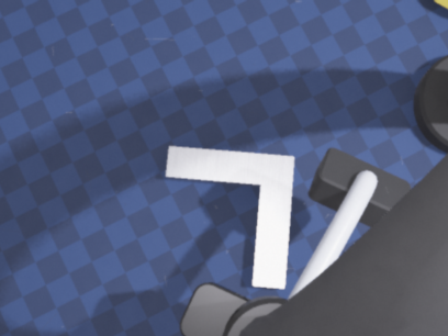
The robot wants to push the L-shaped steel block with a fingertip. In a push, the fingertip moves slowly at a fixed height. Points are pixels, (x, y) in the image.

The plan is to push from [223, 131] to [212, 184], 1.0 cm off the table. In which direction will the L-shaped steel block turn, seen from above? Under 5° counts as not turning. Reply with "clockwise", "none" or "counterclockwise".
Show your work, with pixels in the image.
In the image, it goes mostly down.
The center of mass is at [248, 198].
The push's line passes left of the center of mass.
Pushing down, left of the center of mass, turns it counterclockwise.
Answer: counterclockwise
